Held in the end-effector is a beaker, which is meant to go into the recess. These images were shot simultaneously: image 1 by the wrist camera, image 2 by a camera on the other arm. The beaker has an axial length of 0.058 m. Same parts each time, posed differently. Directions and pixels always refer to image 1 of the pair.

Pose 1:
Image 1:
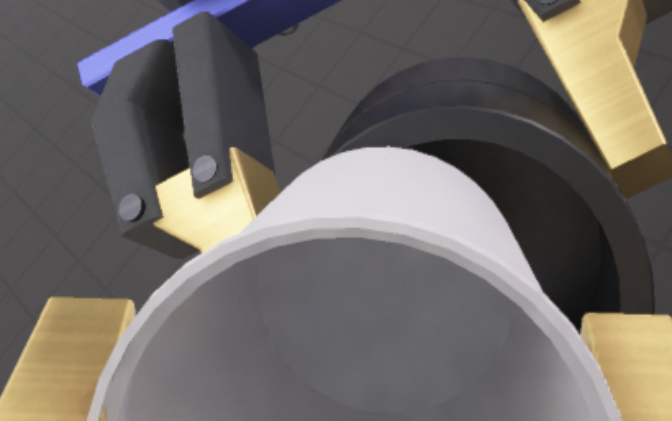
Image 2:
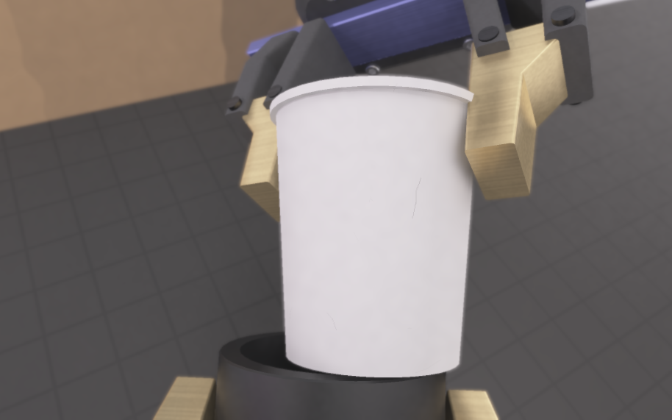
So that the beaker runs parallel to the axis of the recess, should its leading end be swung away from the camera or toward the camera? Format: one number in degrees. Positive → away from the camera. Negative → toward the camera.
0
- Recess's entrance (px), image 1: (461, 293)
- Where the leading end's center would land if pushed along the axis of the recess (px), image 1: (385, 280)

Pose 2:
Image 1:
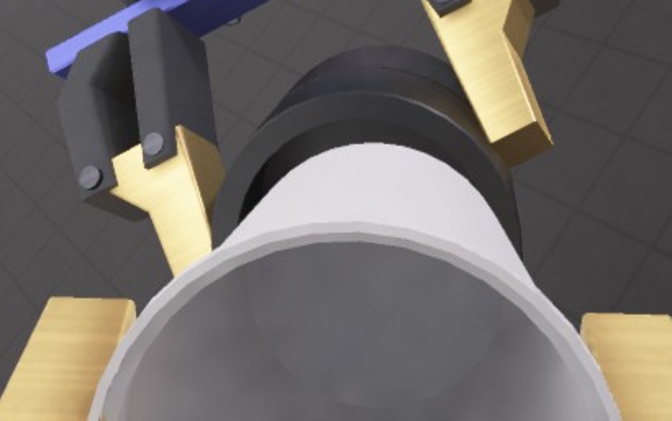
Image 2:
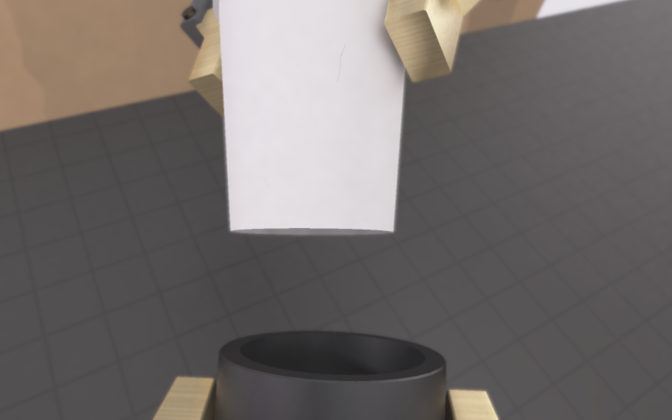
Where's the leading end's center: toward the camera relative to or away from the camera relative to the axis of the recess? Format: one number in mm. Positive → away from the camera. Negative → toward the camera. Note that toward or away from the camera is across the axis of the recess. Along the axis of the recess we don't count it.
-6.3
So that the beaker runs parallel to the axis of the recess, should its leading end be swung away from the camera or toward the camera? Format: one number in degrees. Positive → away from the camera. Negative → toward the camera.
-1
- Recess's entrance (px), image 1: (363, 246)
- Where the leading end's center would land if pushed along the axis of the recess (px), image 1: (388, 217)

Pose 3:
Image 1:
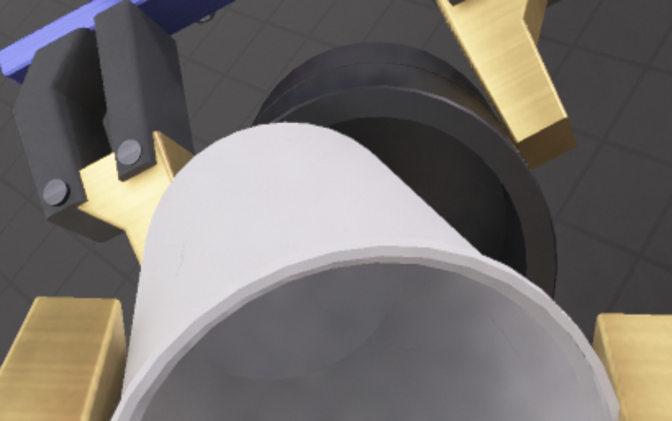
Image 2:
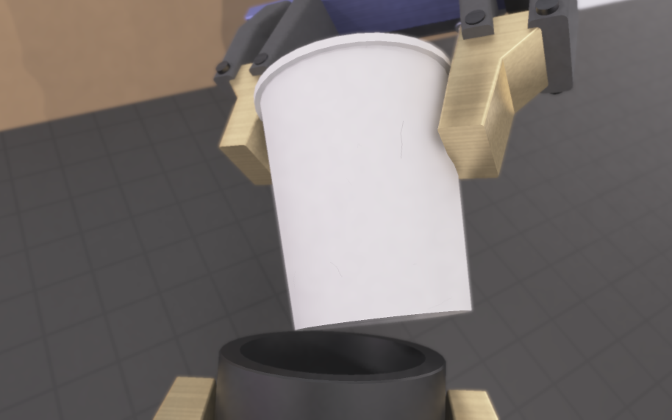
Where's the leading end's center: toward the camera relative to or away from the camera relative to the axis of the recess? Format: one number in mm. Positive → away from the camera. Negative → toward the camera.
-2.7
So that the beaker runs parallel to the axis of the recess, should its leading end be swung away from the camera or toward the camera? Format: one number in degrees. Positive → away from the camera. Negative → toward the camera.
+4
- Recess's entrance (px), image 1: (379, 262)
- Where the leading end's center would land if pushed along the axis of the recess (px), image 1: (285, 235)

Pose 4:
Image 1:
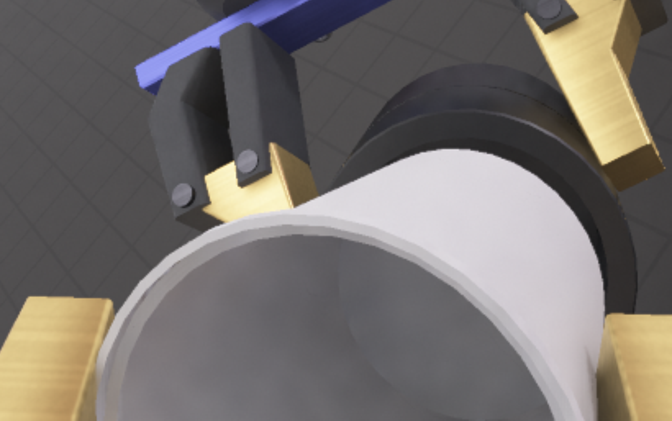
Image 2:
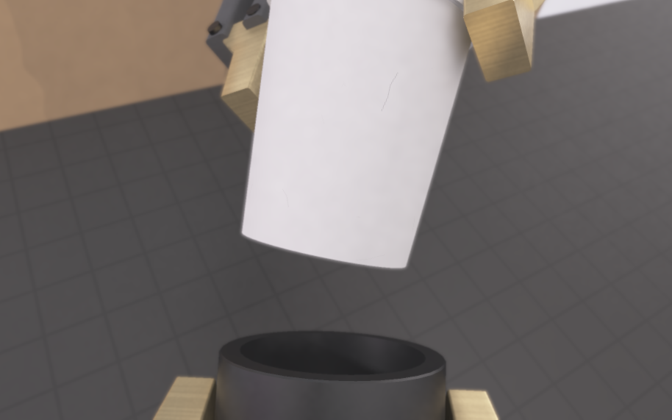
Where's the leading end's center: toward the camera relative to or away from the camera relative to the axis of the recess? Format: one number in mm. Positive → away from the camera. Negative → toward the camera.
-6.4
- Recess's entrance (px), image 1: (469, 271)
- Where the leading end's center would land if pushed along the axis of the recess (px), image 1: (470, 234)

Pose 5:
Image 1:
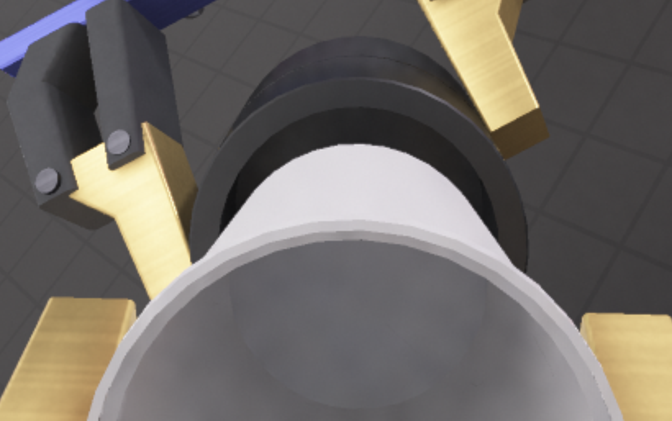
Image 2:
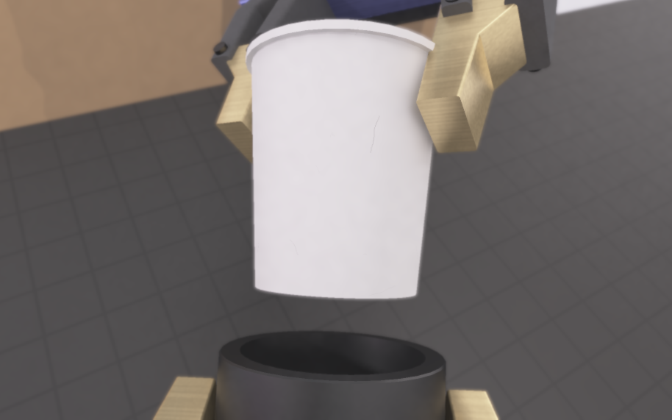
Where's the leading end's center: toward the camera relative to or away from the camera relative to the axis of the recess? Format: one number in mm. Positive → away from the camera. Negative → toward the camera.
0.0
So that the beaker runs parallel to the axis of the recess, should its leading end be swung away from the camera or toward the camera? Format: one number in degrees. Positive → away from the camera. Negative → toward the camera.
0
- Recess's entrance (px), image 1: (358, 246)
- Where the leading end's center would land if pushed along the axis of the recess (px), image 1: (358, 246)
